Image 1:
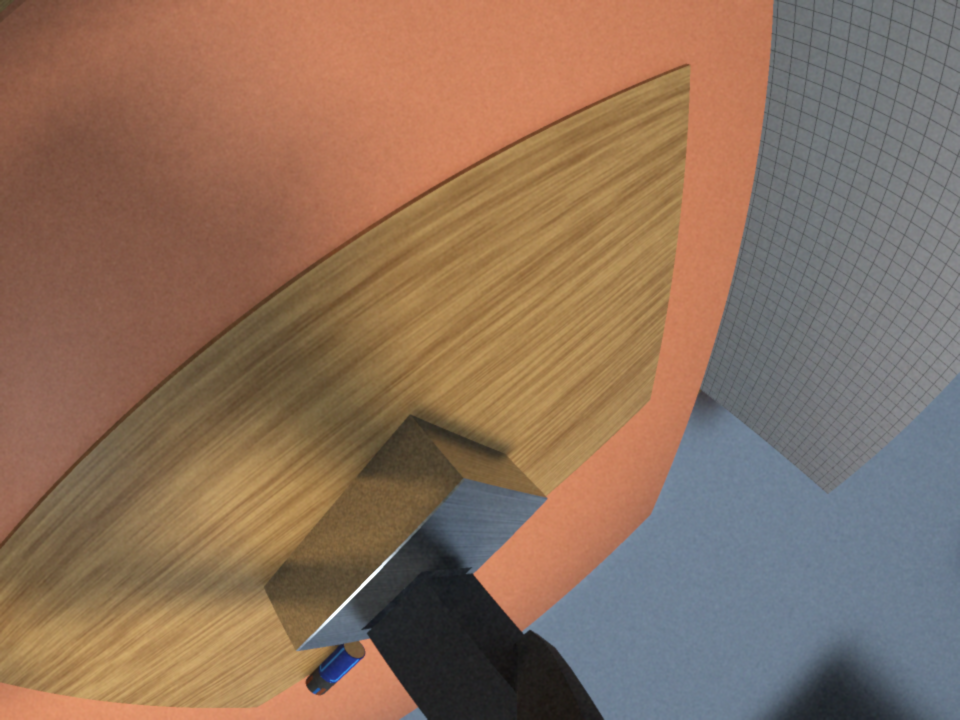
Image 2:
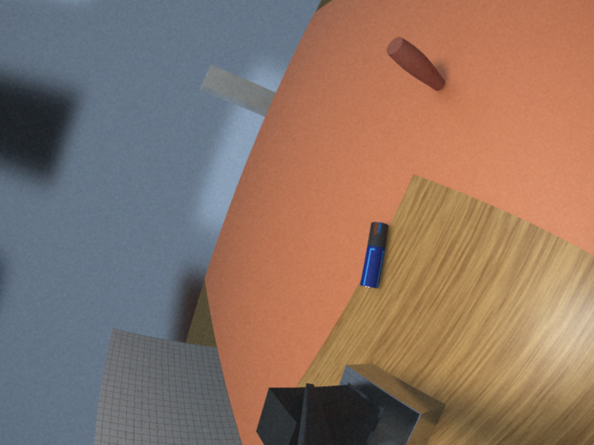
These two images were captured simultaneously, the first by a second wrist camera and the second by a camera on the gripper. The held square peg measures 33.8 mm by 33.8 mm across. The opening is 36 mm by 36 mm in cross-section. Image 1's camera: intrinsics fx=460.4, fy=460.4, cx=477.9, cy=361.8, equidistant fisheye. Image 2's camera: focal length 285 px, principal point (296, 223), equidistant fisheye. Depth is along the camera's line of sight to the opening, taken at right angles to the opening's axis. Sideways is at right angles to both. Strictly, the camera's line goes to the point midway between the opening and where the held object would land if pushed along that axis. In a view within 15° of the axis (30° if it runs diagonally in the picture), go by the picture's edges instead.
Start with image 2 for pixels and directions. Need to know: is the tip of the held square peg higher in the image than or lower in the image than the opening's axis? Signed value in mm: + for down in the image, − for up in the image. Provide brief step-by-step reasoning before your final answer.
Tip at (354, 417), opening at (356, 417)
Gap along the axis ≈ 2.1 mm
Pushed straight in, it lands at (356, 417)
Its miss has a component of 0.2 px down in the image
Scale that way ≈ 1.43 px/mm
Offset = 0.2 / 1.43 = 0.1 mm
So: 0.1
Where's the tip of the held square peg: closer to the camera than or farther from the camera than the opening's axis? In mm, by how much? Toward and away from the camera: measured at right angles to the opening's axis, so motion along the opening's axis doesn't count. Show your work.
Image 2: tip at (354, 417), opening at (356, 417)
Image 1: tip at (421, 603), opening at (419, 598)
Let g be the gap along the axis, d the offset away from image 2's camera, and s the offset downward in image 2
s ≈ 0.2 mm
In image 2 it looks 1.4 mm out along the axis: 0.74 g + 0.67 d = 1.4
In image 1 it looks -0.2 mm across the axis (right is positive): 0.95 d + 0.31 s = -0.2
Solving: g = 2.1 mm, d = -0.3 mm
So: Closer, 0.3 mm
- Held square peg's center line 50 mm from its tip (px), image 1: (504, 707)
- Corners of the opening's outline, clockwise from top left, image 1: (360, 630), (421, 571), (472, 567), (416, 619)
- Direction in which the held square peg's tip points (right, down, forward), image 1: [-0.60, -0.57, 0.56]
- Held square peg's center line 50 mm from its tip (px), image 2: (285, 427)
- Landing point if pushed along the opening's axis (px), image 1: (418, 598)
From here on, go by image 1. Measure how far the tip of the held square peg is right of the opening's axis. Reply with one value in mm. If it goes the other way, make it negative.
-0.2
